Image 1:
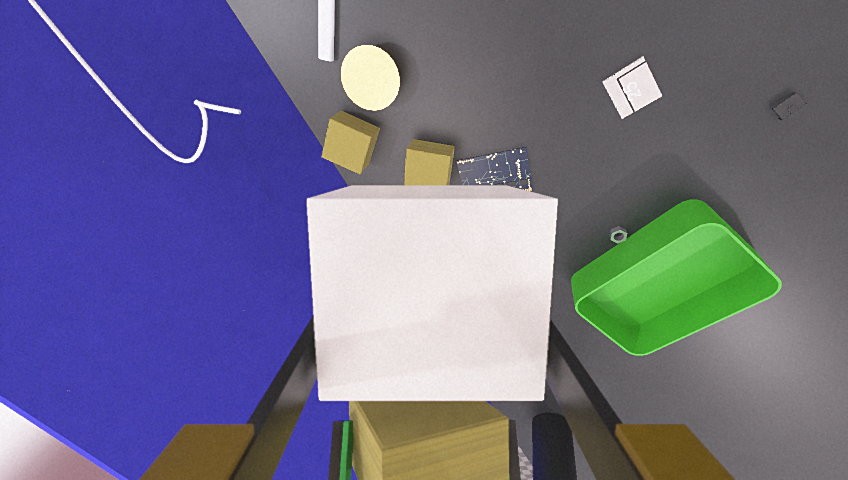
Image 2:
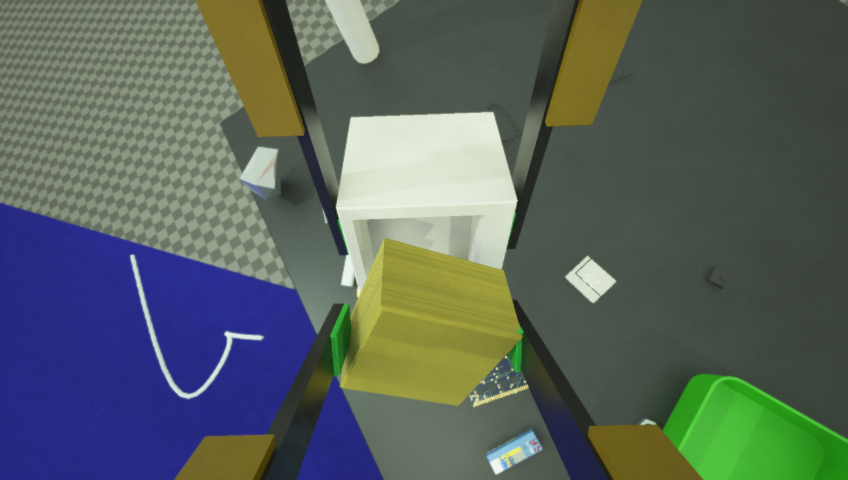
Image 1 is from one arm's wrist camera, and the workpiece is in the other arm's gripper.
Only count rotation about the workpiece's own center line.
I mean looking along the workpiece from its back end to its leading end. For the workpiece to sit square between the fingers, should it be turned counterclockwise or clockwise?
Counterclockwise
